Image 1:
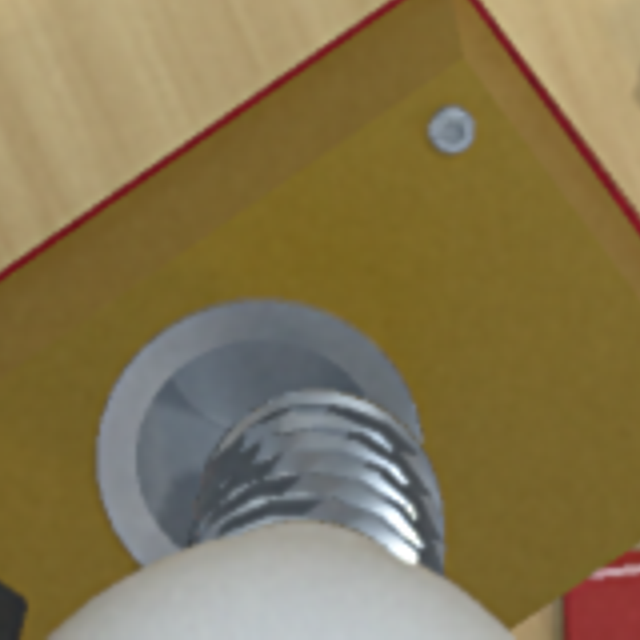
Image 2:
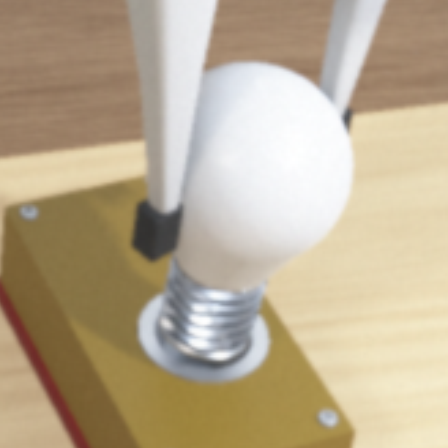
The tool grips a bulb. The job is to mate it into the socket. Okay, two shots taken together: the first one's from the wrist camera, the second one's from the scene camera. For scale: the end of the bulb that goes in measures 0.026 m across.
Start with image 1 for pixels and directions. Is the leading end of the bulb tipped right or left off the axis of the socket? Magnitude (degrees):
Right, 3°
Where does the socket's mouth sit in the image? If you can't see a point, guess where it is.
(260, 458)
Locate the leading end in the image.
(321, 506)
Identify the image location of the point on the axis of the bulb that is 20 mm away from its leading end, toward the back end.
(309, 626)
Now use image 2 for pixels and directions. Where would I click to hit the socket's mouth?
(203, 333)
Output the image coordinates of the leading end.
(203, 327)
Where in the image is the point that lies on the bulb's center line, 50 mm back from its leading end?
(242, 186)
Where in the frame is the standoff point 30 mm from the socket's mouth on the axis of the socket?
(215, 252)
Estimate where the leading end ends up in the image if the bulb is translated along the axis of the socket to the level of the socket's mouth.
(200, 350)
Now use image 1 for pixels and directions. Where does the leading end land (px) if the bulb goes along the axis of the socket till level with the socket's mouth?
(322, 456)
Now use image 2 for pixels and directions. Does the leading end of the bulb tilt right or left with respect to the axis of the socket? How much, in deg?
Left, 5°
